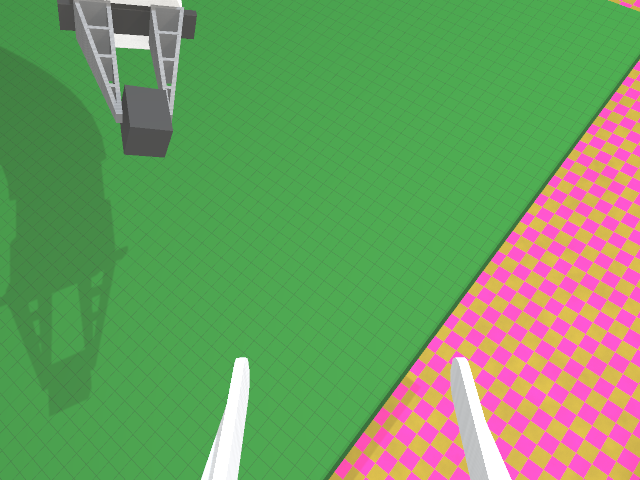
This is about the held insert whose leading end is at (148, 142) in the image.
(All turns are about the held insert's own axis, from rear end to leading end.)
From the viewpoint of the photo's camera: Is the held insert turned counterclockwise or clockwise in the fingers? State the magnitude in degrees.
Clockwise, 8°
